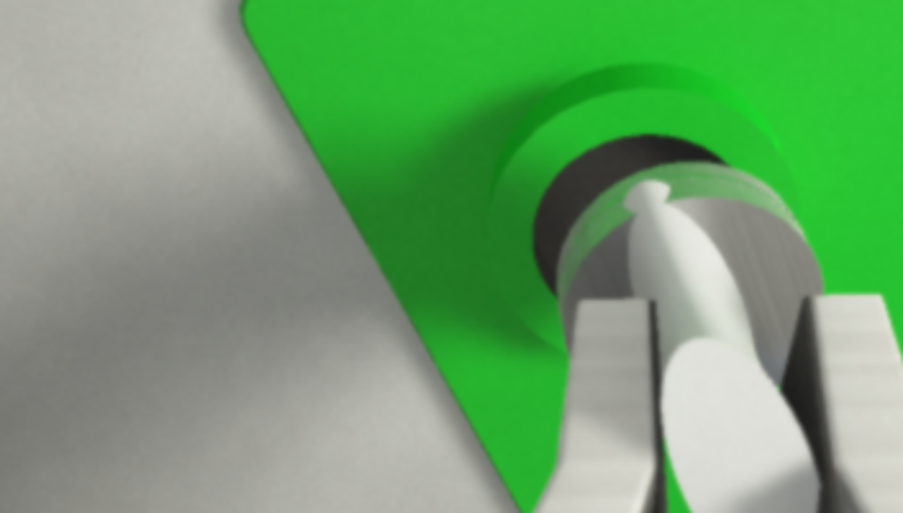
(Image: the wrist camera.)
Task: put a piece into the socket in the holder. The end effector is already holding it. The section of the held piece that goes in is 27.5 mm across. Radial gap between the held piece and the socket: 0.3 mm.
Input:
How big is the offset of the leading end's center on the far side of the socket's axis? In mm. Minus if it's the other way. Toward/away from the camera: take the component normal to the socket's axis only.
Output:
-3.9
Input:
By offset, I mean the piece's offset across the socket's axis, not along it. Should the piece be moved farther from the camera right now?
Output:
Yes
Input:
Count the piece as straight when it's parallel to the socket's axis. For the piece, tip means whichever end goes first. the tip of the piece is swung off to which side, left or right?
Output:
left
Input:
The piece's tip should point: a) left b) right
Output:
b
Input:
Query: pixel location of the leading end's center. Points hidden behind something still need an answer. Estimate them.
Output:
[678, 271]
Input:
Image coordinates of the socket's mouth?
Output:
[644, 238]
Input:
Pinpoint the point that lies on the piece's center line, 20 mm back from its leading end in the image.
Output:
[713, 373]
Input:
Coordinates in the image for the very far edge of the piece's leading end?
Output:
[695, 365]
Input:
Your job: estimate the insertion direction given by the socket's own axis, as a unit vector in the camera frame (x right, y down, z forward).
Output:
[-0.03, -0.55, 0.84]
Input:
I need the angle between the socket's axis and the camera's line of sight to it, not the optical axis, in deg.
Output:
28.9
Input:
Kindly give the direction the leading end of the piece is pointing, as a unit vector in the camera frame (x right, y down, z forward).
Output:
[-0.09, -0.54, 0.84]
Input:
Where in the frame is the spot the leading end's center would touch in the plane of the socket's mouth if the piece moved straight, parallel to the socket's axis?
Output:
[665, 206]
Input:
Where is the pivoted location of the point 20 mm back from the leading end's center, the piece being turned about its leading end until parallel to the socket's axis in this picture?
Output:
[700, 375]
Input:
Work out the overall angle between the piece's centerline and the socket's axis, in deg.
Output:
3.4
